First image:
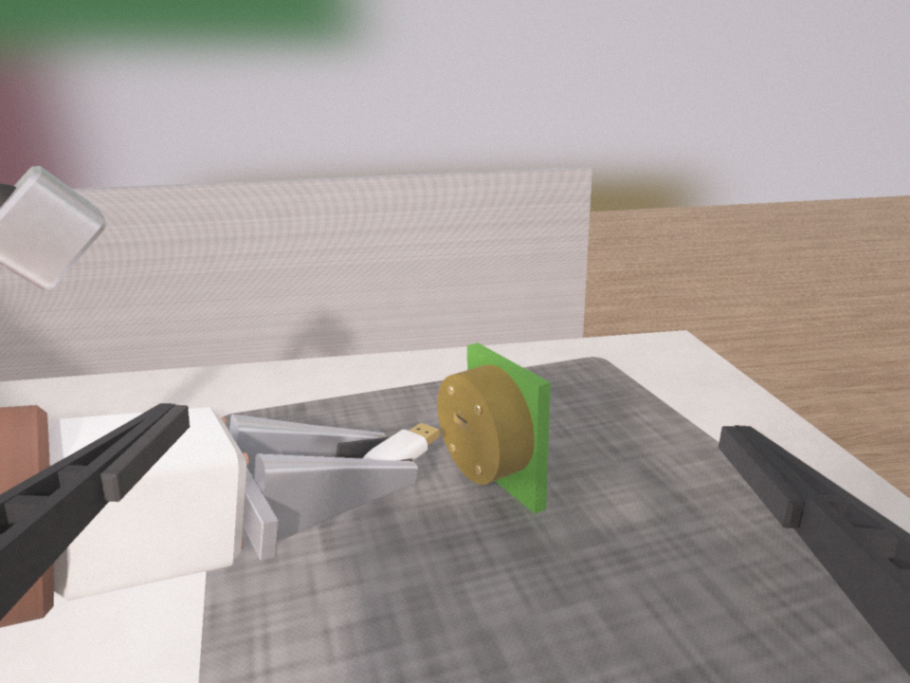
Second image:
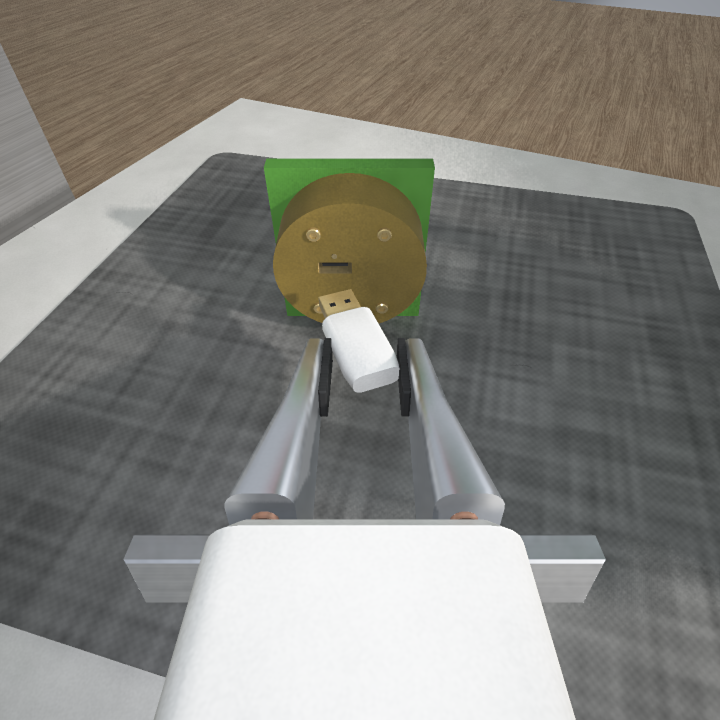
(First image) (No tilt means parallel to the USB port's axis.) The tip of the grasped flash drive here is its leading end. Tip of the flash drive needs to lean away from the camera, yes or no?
No

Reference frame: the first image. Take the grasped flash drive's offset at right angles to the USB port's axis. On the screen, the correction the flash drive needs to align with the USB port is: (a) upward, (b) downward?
(b) downward

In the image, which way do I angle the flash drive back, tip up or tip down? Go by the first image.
Tip down

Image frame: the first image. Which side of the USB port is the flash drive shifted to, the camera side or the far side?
The camera side, 1 mm.
